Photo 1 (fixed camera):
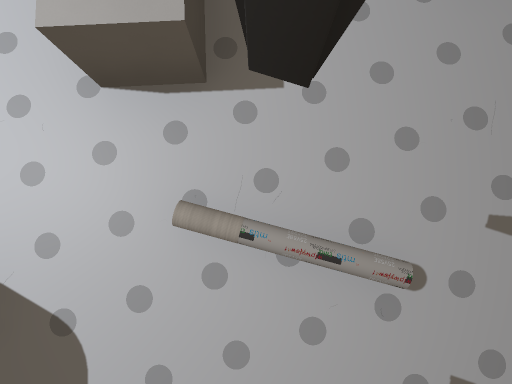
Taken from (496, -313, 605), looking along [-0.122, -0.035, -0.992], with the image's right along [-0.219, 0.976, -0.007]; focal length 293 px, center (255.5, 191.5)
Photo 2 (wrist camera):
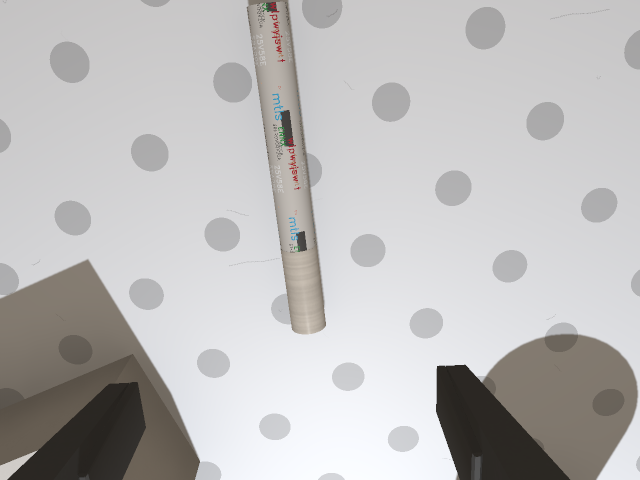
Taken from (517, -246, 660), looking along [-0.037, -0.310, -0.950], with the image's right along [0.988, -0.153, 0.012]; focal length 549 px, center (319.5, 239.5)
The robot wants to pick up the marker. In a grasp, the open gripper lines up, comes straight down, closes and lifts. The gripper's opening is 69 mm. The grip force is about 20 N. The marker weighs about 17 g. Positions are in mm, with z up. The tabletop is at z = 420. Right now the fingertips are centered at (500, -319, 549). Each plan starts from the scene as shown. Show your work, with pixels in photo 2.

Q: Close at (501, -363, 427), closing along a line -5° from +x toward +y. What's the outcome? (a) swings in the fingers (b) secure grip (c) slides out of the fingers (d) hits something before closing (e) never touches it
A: Open fingertips: (244, 329) and (390, 319)
Their height above the table: 7 mm
Way in: clear.
The fingers overlap it by 9 mm from their tips.
Width at the pads: 16 mm
Once gripped, the pads press on it head-on.
Weight: about 17 g
Center of mass: (289, 181), 68 mm horizontally from the middle of where it's gripped
The pads can hold that.
Answer: b

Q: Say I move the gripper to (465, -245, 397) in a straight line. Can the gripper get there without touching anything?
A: Path of the gripper's tip: (289, 396) to (199, 76)
Height above the table: 129 mm to -23 mm
After 133 mm, a finger hits the marker at (298, 129).
Answer: No.

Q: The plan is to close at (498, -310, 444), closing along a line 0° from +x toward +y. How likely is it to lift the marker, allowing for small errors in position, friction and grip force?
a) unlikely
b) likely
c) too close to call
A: Open fingertips: (208, 241) and (373, 216)
Their height above the table: 24 mm
Way in: clear.
Between the pads: nothing. They close 7 mm short of it.
Answer: a
